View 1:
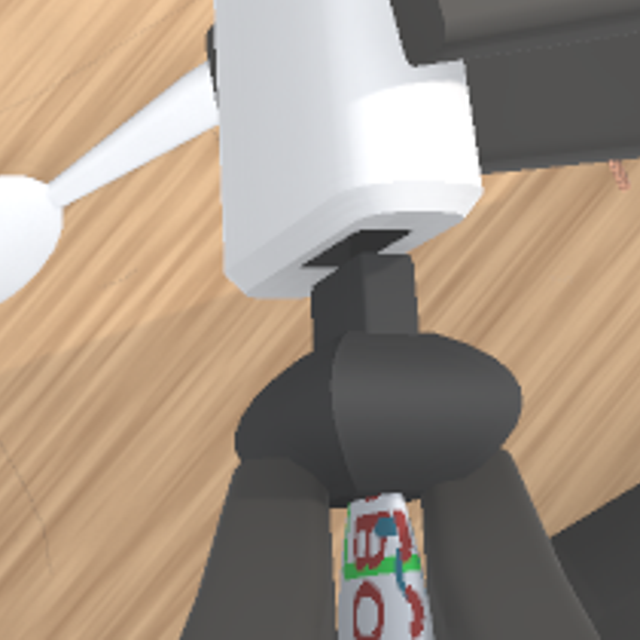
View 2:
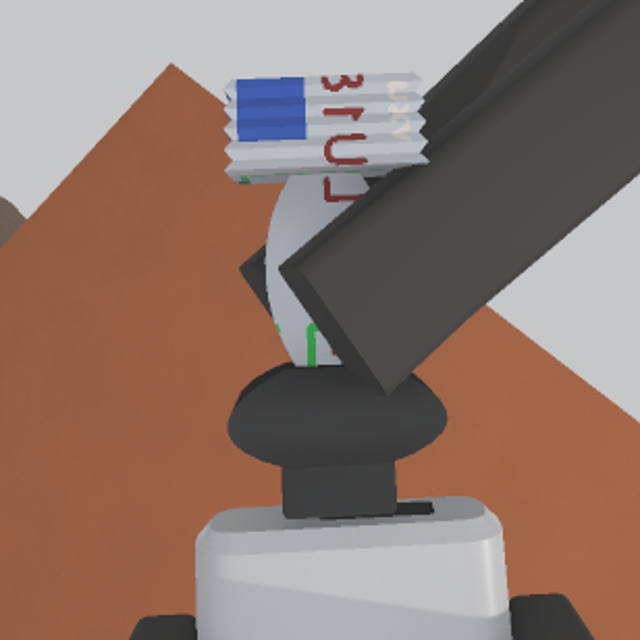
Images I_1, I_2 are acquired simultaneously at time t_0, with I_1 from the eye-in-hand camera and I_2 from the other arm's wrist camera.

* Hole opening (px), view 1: (354, 249)
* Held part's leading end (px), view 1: (359, 271)
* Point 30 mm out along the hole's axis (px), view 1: (389, 629)
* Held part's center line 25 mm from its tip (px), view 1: (379, 572)
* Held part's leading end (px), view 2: (339, 511)
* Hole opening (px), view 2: (376, 510)
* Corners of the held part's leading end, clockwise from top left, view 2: (286, 509), (391, 503), (395, 513), (285, 519)
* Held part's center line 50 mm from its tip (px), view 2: (323, 152)
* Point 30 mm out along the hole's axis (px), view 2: (362, 291)
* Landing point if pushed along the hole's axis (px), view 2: (340, 518)
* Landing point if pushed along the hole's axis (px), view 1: (358, 261)
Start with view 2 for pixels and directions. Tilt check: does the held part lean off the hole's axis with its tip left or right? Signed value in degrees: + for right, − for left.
0
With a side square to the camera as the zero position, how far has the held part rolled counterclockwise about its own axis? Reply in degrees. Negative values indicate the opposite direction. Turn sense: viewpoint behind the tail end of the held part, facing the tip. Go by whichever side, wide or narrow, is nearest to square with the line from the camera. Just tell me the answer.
2
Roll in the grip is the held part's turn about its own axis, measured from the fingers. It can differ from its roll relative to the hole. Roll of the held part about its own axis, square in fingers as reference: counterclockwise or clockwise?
Clockwise
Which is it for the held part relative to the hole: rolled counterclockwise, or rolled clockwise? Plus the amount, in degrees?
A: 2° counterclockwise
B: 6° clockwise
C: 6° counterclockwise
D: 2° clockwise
A
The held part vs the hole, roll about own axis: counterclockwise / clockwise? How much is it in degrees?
Counterclockwise, 2°
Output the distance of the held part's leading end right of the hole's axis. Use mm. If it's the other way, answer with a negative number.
-5
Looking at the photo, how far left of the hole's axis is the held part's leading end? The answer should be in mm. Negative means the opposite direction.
5
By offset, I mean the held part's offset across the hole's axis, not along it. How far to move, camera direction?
3 mm away from the camera.
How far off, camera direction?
3 mm too close to the camera.
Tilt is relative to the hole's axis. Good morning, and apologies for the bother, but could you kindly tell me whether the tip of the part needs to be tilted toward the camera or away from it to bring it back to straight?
Away
